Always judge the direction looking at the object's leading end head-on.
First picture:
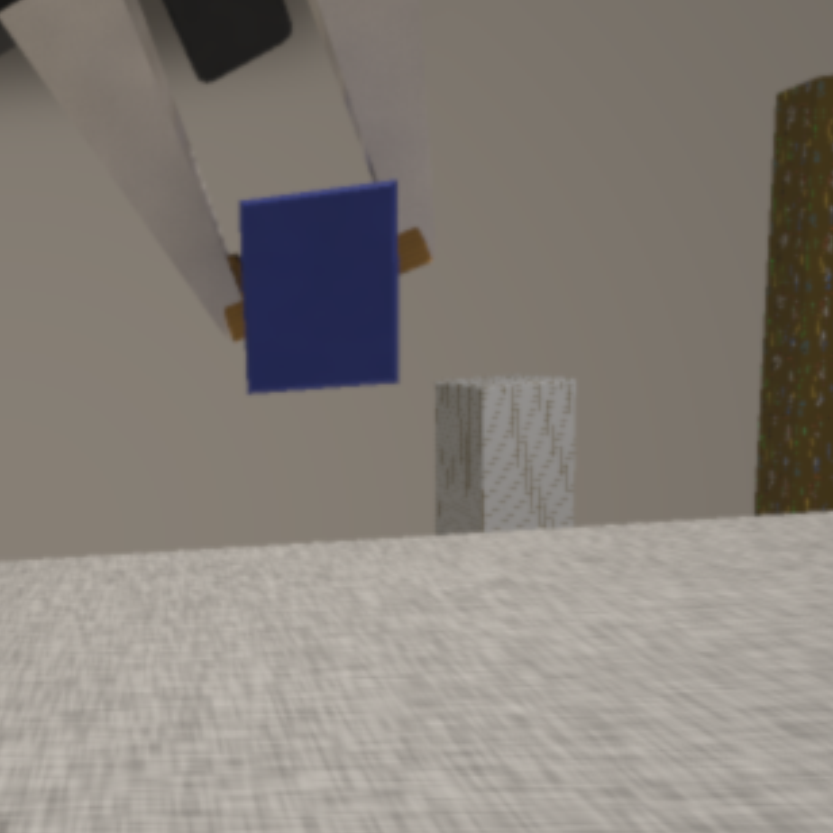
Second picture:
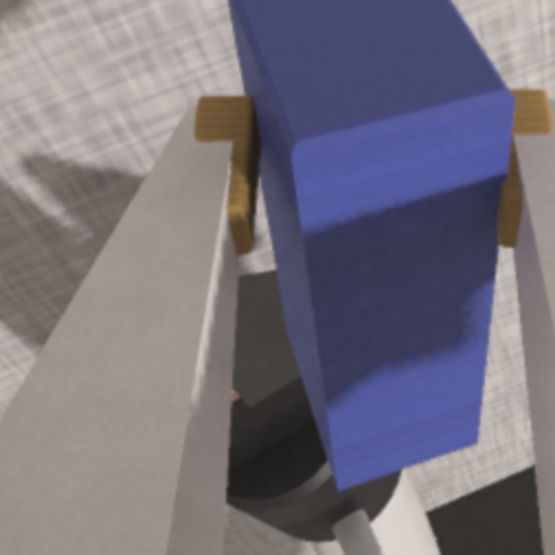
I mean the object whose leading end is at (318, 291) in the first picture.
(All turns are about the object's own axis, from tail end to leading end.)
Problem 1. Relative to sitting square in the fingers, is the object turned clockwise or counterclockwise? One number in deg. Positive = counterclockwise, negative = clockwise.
-17
